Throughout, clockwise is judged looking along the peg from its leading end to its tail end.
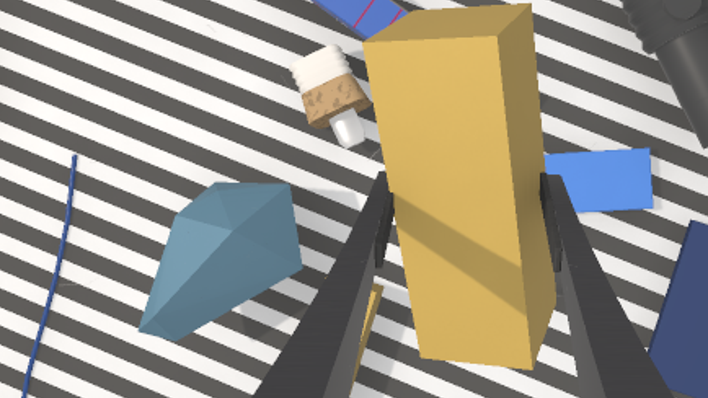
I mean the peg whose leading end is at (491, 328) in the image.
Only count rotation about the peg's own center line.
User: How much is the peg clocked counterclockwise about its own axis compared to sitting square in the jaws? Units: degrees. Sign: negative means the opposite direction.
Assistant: +17

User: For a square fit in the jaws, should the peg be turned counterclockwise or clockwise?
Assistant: clockwise
